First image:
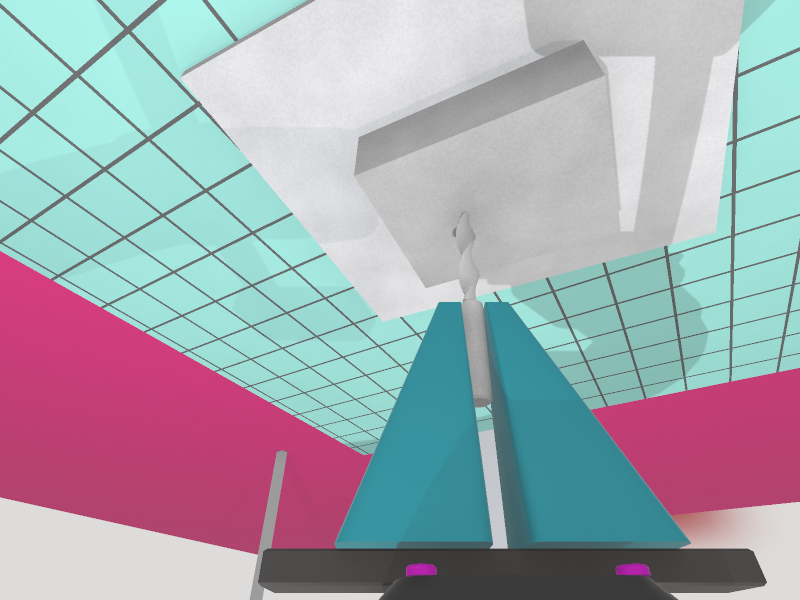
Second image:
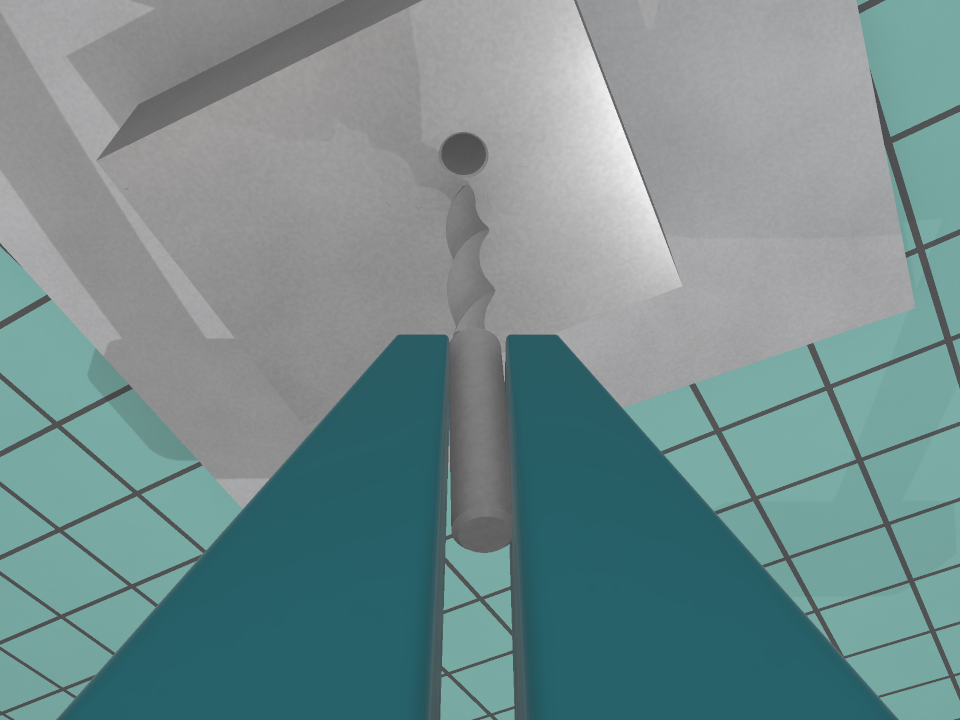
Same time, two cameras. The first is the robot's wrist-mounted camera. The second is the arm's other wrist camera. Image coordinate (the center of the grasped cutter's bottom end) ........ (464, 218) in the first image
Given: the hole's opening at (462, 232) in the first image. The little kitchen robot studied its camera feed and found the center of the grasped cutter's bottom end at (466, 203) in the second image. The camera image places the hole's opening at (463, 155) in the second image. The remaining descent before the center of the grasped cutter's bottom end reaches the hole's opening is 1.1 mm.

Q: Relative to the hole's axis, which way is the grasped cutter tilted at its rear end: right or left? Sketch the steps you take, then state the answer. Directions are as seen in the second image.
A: Leading end at (466, 203)
50 mm back along its center line: (477, 409)
If it were straight, that would be at (465, 410)
The difference has a component of 12.4 px right
At about 8.72 px/mm, that's 12.4 / 8.72 = 1.4 mm
Its rear end leans asin(1.4 / 50) = 2° that way, so its leading end points left
Final answer: Right
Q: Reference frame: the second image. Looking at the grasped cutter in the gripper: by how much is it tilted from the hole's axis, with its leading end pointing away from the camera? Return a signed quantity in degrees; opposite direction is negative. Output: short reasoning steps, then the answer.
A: Leading end at (466, 203)
50 mm back along its center line: (477, 409)
If it were straight, that would be at (465, 410)
The difference has a component of 0.9 px closer to the camera
At about 6.61 px/mm, that's 0.9 / 6.61 = 0.1 mm
Its rear end leans asin(0.1 / 50) = 0° that way
Final answer: 0
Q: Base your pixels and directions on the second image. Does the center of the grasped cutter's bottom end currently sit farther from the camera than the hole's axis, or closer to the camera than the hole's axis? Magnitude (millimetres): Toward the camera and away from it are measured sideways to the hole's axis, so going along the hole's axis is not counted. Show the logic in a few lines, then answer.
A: The second image: leading end at (466, 203), hole at (463, 155)
The first image: leading end at (464, 218), hole at (462, 232)
Let g be the gap along the axis, d the offset away from the second image's camera, and s the offset to the right in the second image
s ≈ 0.4 mm
In the second image it looks 7.5 mm out along the axis: 0.42 g + 0.91 d = 7.5
In the first image it looks -4.8 mm out along the axis: 0.68 g - 0.71 d - 0.15 s = -4.8
Solving: g = 1.1 mm, d = 7.7 mm
Final answer: Farther, 7.7 mm
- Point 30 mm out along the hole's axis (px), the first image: (470, 297)
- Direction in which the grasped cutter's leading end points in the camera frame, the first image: [0.04, -0.78, 0.62]
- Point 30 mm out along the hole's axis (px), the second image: (462, 256)
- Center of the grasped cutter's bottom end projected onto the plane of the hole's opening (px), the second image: (466, 200)
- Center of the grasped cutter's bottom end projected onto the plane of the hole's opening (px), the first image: (464, 216)
